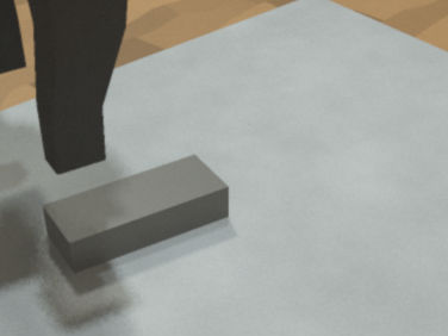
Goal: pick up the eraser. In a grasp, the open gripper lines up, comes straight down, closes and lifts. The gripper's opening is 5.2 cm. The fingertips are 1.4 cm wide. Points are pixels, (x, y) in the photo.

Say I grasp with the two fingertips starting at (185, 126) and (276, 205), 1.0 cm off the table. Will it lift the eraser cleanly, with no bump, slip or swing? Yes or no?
No
